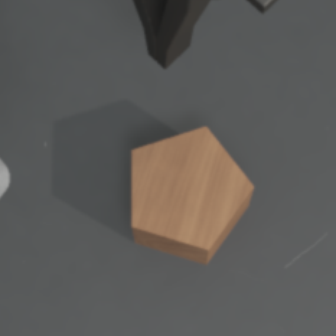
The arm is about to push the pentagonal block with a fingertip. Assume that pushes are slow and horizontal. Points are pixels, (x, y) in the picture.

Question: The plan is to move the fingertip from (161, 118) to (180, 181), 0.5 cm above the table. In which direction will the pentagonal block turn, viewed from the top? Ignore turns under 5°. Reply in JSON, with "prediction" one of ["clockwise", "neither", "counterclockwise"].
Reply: {"prediction": "neither"}
